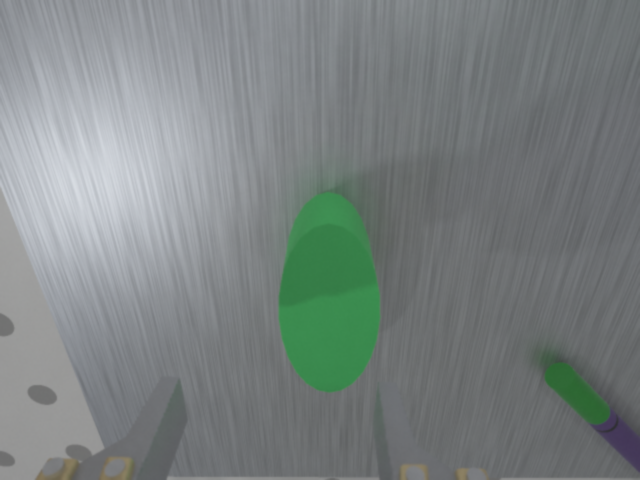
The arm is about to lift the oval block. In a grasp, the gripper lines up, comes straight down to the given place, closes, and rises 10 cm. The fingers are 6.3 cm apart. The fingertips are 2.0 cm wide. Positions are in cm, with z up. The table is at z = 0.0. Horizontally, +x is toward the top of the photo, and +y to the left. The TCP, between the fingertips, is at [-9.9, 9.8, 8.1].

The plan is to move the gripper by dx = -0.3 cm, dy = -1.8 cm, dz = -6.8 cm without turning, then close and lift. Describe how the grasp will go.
It's held firmly, and lifts cleanly.

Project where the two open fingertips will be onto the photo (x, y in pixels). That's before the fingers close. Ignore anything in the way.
[266, 289] and [397, 292]

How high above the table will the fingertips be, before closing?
1.3 cm
